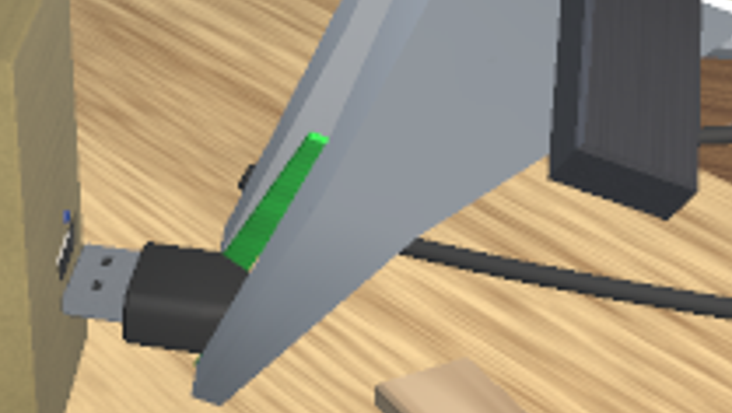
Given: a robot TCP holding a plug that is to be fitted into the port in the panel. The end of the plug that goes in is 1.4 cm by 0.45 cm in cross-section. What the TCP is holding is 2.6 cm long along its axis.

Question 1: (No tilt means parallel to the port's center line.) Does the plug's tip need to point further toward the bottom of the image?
Yes
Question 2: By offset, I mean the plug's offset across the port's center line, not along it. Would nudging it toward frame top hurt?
No
